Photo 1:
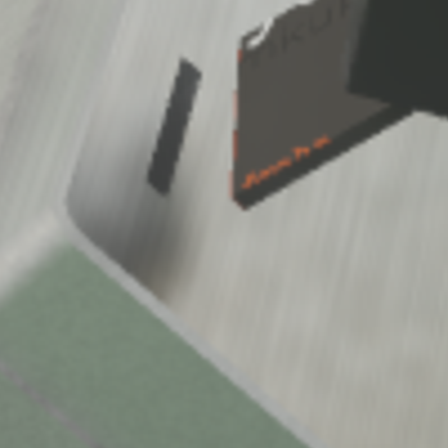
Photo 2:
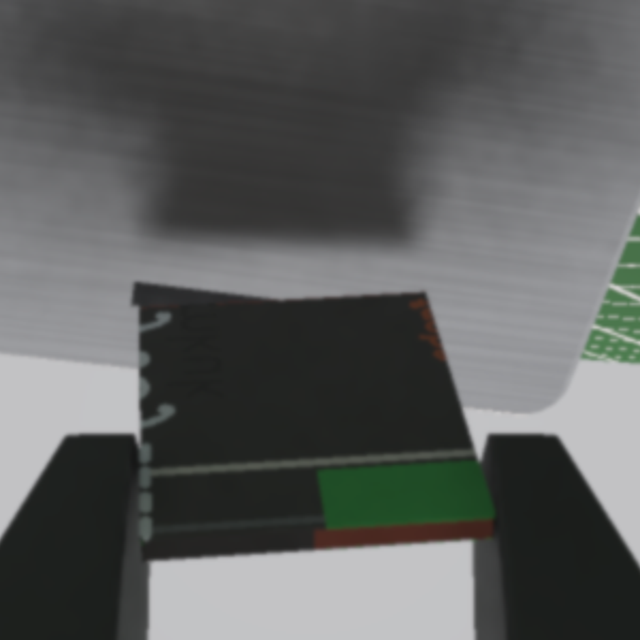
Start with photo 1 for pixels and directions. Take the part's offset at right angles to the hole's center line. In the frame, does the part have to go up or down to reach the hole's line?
It has to go up in the frame.

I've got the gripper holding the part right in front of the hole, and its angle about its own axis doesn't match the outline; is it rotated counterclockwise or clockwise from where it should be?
It's rotated 11° counterclockwise from where it should be.

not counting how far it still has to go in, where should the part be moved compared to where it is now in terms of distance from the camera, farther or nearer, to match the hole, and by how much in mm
nearer, 1.0 mm

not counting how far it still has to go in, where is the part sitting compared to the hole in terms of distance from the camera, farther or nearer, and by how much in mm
farther, 1.0 mm

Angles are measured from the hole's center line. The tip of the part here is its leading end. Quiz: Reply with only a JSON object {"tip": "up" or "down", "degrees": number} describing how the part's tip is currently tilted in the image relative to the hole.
{"tip": "up", "degrees": 11}

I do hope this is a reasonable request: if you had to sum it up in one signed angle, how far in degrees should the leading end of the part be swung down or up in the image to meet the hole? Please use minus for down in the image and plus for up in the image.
-11°

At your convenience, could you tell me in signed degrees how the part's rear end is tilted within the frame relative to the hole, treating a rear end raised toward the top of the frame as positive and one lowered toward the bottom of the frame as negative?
-11°
